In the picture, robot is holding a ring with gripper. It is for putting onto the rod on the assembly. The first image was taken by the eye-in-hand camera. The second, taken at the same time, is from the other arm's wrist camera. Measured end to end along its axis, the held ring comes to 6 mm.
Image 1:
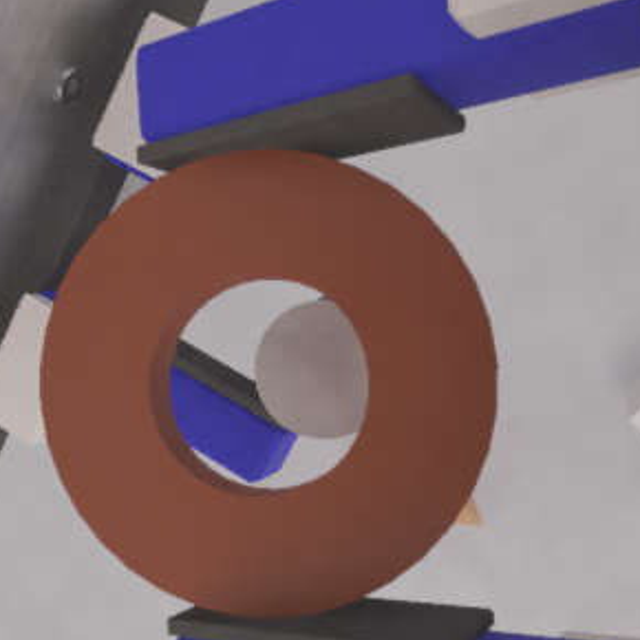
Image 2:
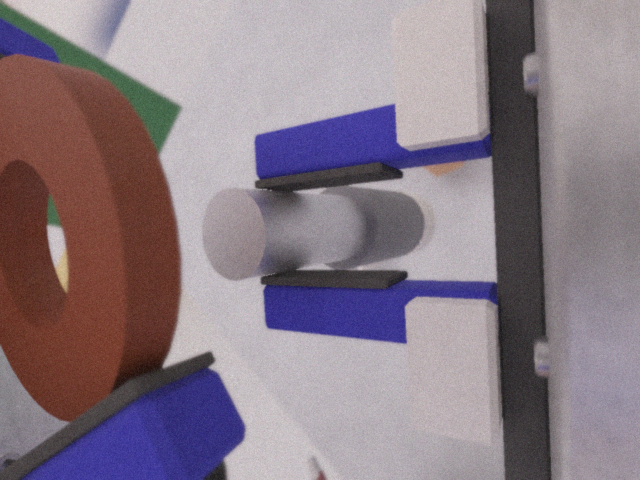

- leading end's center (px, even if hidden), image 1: (268, 384)
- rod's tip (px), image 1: (322, 370)
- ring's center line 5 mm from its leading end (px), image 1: (257, 385)
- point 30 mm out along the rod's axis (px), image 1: (275, 391)
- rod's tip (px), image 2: (231, 234)
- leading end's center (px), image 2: (81, 241)
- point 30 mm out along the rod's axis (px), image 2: (43, 246)
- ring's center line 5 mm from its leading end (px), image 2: (35, 246)
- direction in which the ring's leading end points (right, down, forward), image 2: [0.55, -0.12, 0.83]
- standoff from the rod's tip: 2.62 cm
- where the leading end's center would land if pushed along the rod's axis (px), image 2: (236, 232)
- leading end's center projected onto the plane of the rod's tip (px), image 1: (311, 367)
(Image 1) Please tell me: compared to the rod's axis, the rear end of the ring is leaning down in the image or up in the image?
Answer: up
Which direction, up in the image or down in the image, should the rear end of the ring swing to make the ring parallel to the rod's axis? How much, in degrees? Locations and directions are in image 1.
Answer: down, 4 degrees
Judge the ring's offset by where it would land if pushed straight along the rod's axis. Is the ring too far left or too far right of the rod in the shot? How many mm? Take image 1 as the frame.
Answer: Left, 1.4 mm
